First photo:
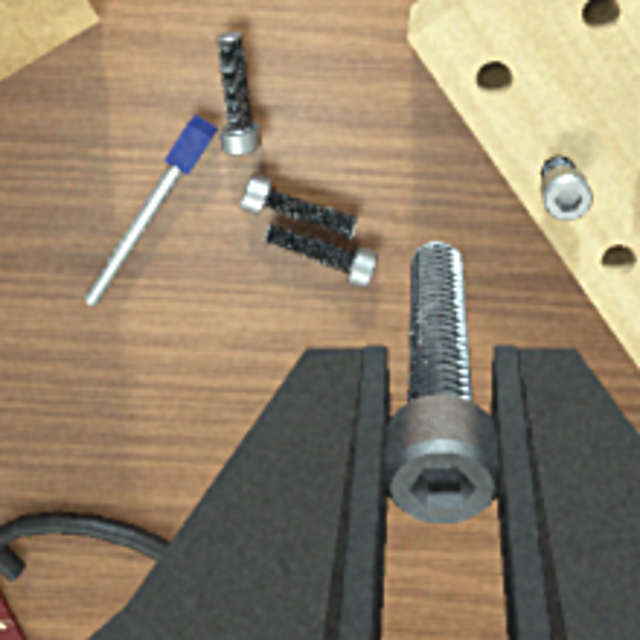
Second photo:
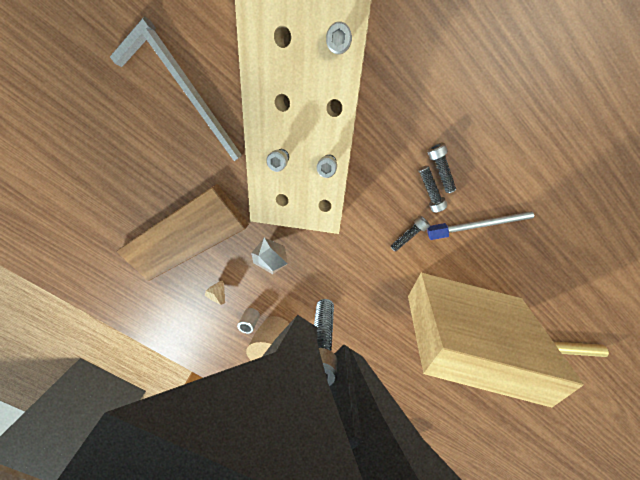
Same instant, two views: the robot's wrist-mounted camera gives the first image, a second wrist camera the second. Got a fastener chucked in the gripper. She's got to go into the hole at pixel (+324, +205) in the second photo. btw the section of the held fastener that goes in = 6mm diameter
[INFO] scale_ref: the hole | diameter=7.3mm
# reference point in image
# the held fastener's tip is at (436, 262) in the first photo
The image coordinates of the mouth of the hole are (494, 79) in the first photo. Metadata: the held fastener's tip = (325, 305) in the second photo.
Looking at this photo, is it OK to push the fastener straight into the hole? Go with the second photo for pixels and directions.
No. Swing the fastener's rear end 2° left and 6° to the far side, pivoting on its tip. Shift the fastener 10 mm left and 6 mm to the near side. Then push it straight in.
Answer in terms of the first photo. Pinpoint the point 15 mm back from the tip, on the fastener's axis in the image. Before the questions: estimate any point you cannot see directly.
(439, 366)
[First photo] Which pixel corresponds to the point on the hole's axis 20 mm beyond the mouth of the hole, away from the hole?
(503, 117)
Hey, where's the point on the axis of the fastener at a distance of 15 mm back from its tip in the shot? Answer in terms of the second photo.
(322, 338)
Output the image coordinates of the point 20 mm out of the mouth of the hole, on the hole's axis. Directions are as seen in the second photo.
(319, 222)
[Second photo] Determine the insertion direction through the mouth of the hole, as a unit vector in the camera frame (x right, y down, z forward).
[0.14, -0.52, 0.84]
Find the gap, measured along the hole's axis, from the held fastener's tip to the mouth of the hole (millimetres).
65
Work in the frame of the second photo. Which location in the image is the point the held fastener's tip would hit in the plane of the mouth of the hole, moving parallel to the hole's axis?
(340, 219)
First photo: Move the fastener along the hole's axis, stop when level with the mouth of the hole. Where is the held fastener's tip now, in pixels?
(434, 75)
